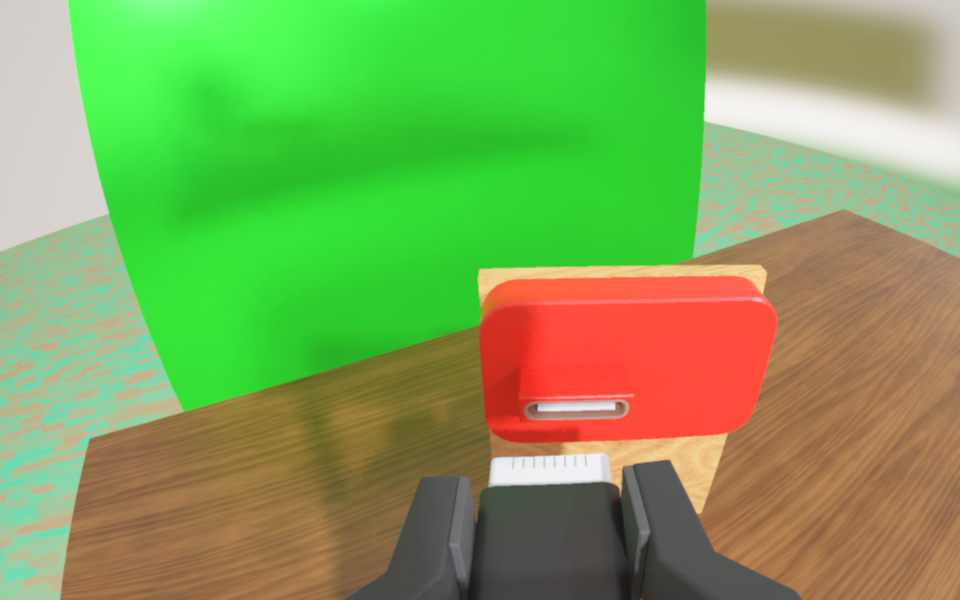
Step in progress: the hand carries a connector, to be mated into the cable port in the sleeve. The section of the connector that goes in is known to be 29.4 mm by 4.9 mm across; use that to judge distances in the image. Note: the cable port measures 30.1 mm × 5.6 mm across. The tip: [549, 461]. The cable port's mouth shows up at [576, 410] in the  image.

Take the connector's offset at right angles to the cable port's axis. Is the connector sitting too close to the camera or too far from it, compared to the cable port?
Too close

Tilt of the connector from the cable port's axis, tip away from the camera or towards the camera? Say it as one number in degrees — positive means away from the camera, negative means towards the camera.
-2

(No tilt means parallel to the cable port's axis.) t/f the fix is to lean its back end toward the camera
true

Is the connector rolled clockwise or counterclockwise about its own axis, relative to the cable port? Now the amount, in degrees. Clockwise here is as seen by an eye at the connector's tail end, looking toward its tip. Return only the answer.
3° counterclockwise

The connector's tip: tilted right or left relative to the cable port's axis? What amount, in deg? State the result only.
1° right

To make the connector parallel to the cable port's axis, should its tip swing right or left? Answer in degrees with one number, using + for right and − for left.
-1
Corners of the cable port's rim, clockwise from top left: [527, 404], [626, 401], [624, 415], [527, 418]
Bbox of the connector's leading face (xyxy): [491, 453, 607, 469]
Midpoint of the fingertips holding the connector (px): [547, 508]
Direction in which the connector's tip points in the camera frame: [0.09, -0.52, 0.85]
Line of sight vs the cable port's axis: 41°
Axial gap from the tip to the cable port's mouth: 28 mm
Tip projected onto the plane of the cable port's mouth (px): [547, 391]
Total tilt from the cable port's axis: 3°
